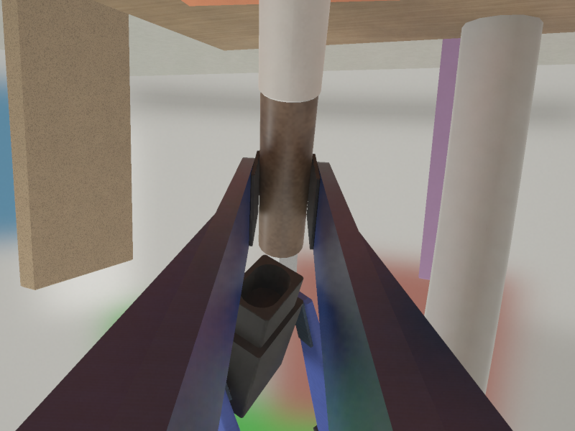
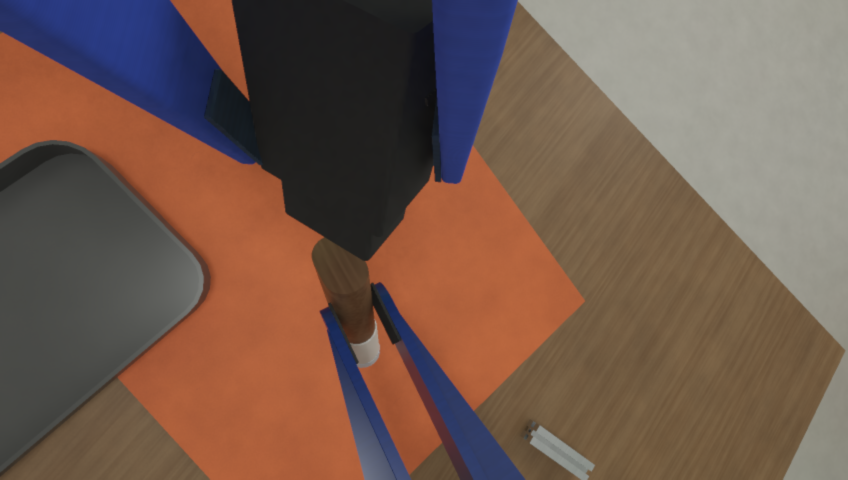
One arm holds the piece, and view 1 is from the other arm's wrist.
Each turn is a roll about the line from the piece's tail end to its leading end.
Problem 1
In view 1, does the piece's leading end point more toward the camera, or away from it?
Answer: Toward
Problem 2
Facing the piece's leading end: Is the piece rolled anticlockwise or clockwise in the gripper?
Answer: Anticlockwise
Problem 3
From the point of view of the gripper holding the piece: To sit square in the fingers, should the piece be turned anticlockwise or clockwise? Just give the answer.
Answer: Anticlockwise
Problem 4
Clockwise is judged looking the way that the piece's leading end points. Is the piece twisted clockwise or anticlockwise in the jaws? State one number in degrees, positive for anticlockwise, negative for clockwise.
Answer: -23
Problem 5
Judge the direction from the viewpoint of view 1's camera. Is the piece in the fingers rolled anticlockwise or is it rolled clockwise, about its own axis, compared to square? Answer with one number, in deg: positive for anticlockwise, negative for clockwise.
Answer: 23
